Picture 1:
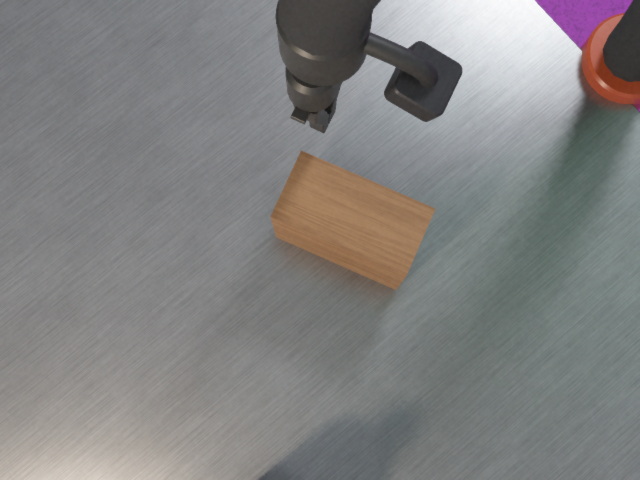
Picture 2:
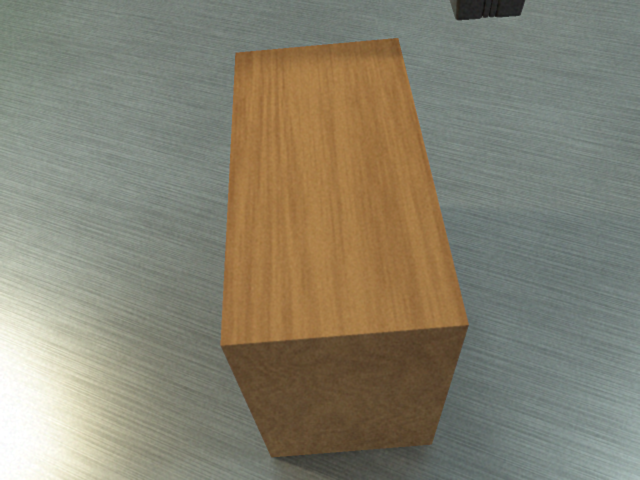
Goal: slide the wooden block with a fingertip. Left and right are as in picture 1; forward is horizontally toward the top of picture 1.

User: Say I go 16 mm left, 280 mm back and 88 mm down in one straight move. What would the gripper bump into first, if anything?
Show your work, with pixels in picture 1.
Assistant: Path of the gripper's tip: [322, 118] to [304, 444]
Height above the table: 115 mm to 26 mm
After 48 mm, a finger hits the wooden block at [312, 170].
Answer: The wooden block
